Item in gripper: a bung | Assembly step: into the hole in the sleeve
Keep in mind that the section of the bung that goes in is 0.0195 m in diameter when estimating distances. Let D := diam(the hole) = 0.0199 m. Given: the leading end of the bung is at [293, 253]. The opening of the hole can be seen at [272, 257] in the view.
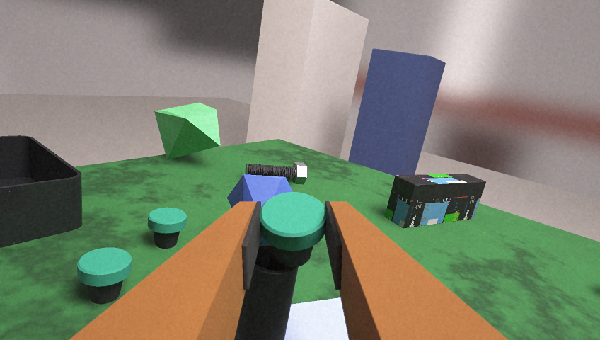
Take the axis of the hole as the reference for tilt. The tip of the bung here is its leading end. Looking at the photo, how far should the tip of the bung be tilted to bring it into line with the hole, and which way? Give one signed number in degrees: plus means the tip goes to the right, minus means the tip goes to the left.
-8°
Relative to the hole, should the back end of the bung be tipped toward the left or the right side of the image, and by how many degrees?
Toward the right side, 8 degrees
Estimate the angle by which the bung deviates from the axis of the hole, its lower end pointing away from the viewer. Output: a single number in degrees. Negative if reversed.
+18
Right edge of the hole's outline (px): [294, 261]
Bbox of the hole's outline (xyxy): [250, 245, 294, 270]
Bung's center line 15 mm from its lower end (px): [293, 228]
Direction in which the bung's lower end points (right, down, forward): [0.00, 0.83, 0.56]
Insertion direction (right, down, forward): [-0.16, 0.94, 0.29]
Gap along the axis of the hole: 0.0033 m
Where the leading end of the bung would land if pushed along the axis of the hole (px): [292, 259]
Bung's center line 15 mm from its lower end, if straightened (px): [298, 222]
